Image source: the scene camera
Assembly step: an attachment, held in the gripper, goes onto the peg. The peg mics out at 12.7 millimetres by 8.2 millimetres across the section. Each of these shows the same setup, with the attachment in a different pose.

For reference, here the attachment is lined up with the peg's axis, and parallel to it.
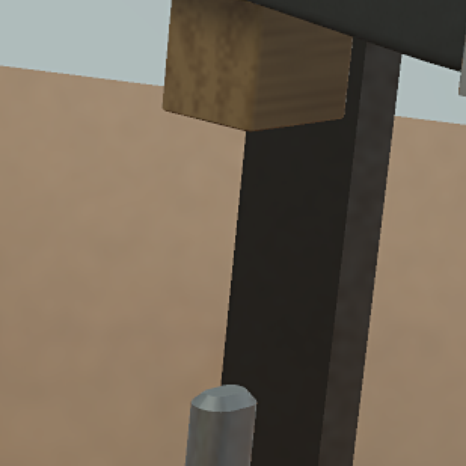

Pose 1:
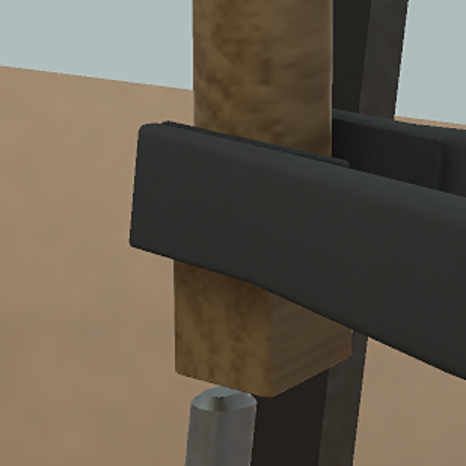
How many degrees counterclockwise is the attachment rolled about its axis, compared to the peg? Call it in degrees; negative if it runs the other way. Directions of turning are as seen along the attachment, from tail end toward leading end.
+6
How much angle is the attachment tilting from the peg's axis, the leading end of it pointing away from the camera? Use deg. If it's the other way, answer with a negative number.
+4

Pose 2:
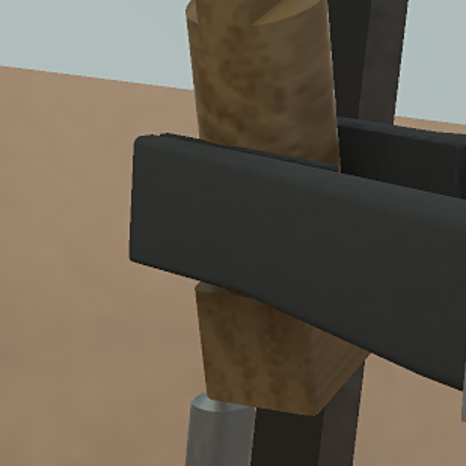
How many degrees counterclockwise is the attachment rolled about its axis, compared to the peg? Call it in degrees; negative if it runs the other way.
+16
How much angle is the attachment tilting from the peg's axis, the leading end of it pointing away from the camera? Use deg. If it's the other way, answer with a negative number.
+12

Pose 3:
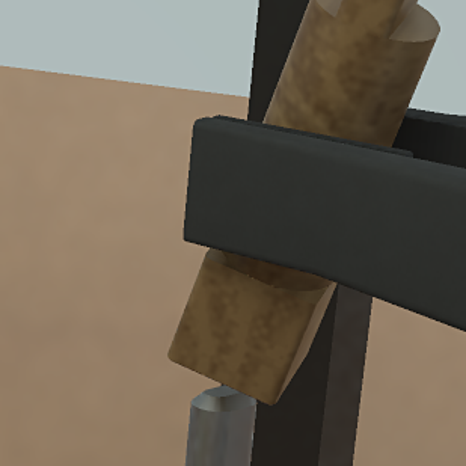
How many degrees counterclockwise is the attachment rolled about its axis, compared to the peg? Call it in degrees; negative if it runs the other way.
+28
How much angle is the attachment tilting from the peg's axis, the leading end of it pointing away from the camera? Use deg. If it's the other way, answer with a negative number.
+11

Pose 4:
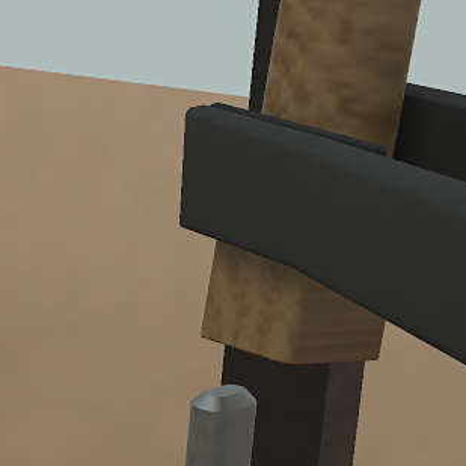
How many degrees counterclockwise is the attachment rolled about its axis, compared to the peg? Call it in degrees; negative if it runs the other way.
0
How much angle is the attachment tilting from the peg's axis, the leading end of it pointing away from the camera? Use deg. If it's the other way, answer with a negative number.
-7

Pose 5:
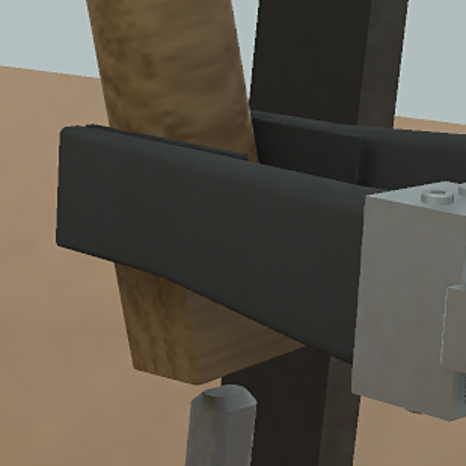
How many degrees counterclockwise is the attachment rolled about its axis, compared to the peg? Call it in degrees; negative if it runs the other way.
-11
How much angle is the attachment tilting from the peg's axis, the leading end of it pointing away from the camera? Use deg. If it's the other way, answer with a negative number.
0
